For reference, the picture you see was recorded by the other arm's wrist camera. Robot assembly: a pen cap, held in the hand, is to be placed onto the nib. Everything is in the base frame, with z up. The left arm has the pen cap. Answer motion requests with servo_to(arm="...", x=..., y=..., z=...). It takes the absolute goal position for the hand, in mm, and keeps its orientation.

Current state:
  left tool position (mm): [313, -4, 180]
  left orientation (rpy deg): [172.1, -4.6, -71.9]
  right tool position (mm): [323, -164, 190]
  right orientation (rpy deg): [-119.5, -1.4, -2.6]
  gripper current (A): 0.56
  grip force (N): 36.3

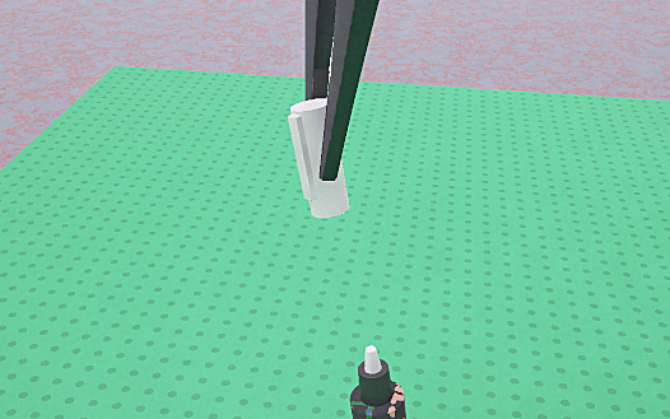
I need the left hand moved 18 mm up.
servo_to(arm="left", x=313, y=-4, z=198)
